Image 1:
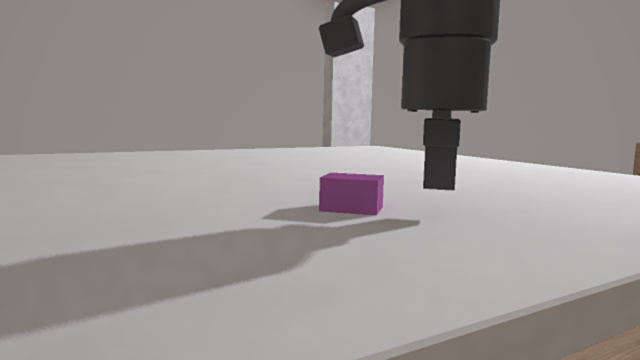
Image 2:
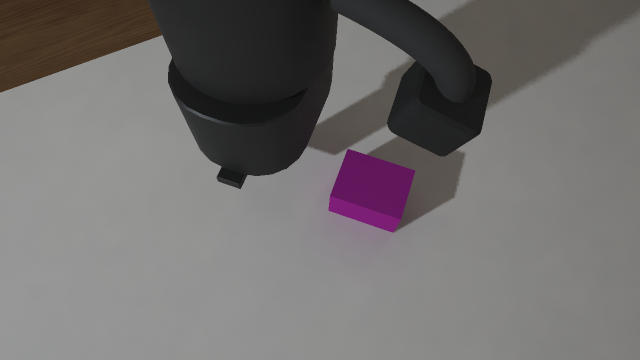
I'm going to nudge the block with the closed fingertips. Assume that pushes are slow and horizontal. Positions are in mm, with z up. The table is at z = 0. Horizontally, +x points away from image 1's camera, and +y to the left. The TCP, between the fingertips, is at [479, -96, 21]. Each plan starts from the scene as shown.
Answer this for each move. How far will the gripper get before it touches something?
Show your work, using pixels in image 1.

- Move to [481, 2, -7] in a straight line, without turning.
Path of the gripper's tip: [438, 188] to [310, 220]
Height above the table: 21 mm to -7 mm
After 36 mm, a finger hits the block at [379, 179].
Answer: About 36 mm

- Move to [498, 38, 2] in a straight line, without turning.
Path of the gripper's tip: [438, 188] to [266, 204]
Height above the table: 21 mm to 2 mm
After 34 mm, a finger hits the block at [380, 178].
Answer: About 34 mm

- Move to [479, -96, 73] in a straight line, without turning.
Path of the gripper's tip: [438, 188] to [442, 119]
Height above the table: 21 mm to 73 mm
Nothing is in the way.
Answer: All the way
